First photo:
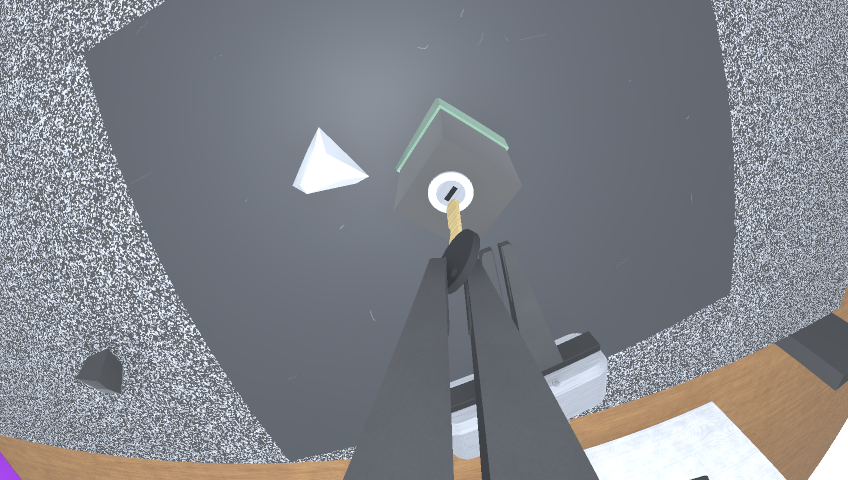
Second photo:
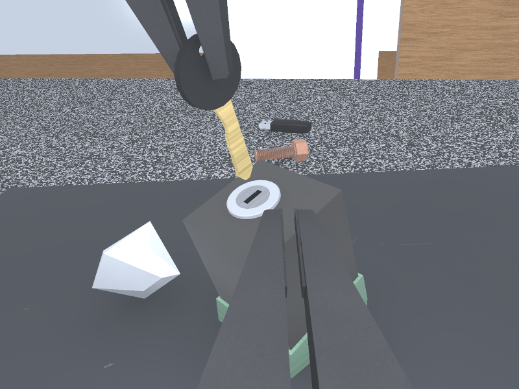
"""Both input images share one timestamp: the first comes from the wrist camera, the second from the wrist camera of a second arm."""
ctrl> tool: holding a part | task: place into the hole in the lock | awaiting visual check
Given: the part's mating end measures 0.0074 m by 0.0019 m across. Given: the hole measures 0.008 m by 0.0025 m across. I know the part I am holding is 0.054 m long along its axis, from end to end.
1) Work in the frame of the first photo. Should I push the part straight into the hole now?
Yes. It's lined up and straight, so push it straight in.
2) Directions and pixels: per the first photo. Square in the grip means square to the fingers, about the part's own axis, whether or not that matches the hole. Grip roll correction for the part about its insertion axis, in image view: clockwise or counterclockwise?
counterclockwise
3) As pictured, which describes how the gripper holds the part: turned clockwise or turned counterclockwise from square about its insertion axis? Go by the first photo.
It's held turned clockwise from square.
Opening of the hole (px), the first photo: (450, 193)
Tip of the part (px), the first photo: (451, 202)
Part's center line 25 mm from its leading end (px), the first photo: (454, 234)
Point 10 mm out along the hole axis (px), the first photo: (451, 204)
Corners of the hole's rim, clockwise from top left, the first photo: (453, 185), (458, 188), (448, 201), (443, 199)
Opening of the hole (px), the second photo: (252, 196)
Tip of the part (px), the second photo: (246, 177)
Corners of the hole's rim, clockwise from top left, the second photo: (243, 201), (257, 189), (262, 191), (247, 204)
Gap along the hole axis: 9.0 mm
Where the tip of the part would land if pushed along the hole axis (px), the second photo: (252, 196)
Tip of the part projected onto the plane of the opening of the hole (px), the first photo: (450, 193)
